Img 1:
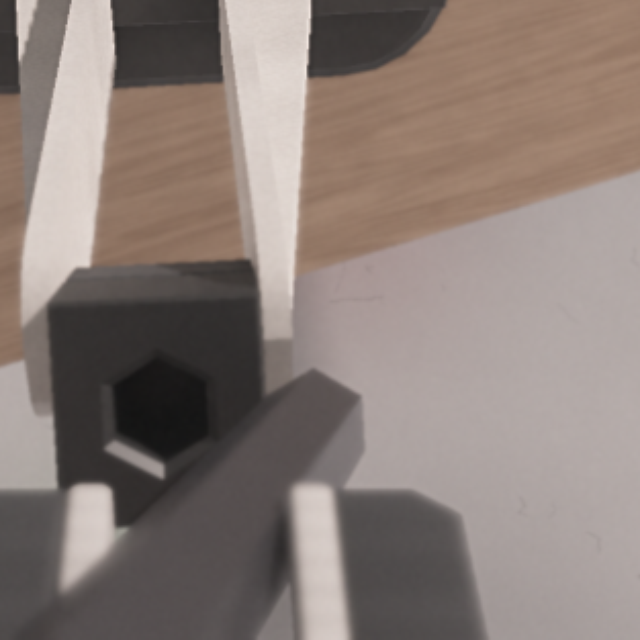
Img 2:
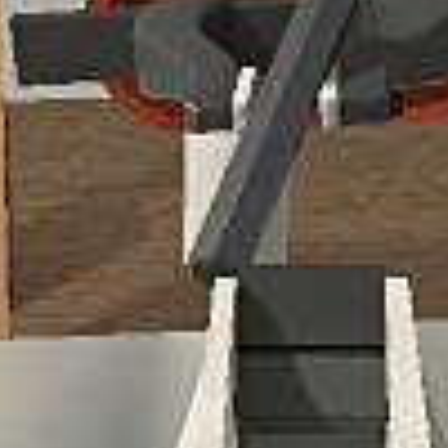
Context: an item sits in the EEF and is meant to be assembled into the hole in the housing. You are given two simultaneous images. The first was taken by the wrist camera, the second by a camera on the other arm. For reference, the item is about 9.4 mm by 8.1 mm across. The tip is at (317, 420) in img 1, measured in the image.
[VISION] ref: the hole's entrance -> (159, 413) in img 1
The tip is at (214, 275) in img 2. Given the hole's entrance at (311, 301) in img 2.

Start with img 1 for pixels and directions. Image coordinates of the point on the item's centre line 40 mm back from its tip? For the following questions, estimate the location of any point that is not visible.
(149, 632)

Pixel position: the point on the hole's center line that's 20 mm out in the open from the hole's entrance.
(148, 491)

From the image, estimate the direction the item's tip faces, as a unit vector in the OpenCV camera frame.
[0.32, -0.04, 0.95]

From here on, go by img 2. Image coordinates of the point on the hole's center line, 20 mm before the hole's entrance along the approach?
(311, 183)

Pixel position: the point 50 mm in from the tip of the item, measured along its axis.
(323, 16)

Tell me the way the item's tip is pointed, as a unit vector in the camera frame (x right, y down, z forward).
[-0.37, 0.83, -0.43]

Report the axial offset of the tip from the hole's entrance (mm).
4.2 mm

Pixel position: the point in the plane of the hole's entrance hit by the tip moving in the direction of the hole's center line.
(212, 301)

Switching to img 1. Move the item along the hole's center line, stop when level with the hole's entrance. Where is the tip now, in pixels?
(313, 406)

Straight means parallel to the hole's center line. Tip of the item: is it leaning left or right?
Right.

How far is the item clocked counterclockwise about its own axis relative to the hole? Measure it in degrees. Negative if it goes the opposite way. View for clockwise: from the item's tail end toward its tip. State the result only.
0.5
